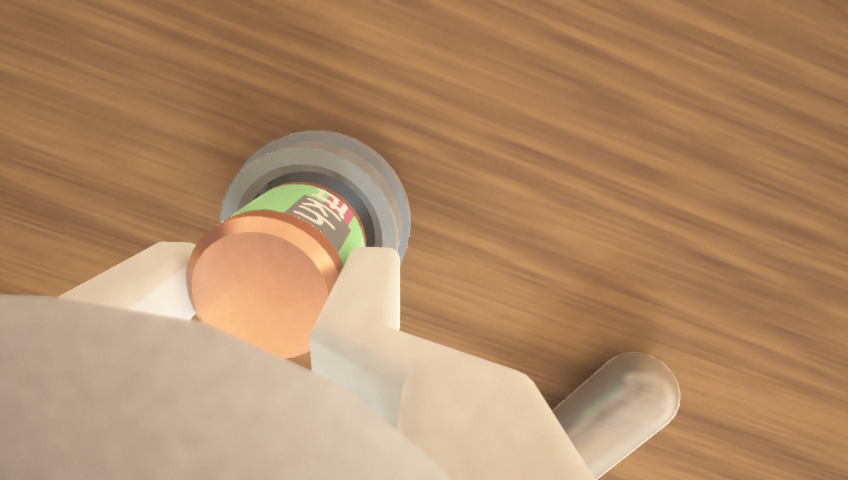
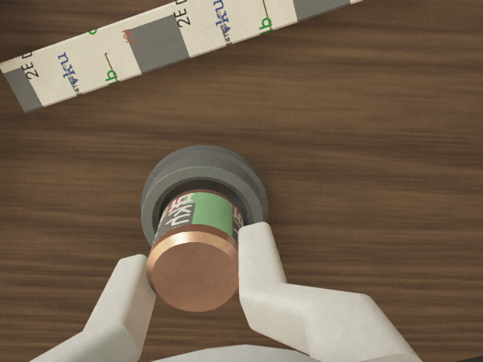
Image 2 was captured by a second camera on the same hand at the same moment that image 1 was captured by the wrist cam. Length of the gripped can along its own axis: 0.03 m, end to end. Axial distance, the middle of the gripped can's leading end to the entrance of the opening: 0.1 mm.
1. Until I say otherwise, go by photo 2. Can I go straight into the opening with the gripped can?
Yes. It's lined up and straight, so guide it straight in.
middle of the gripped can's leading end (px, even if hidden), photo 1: (308, 238)
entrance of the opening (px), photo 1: (308, 238)
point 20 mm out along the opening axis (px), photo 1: (280, 272)
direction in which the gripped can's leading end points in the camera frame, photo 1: [0.04, -0.34, 0.94]
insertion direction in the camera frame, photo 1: [0.04, -0.34, 0.94]
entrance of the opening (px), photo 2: (203, 222)
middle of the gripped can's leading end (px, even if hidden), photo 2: (202, 223)
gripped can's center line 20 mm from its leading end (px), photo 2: (198, 256)
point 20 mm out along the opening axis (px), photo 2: (198, 256)
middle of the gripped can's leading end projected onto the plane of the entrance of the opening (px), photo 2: (203, 222)
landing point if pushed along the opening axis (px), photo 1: (308, 238)
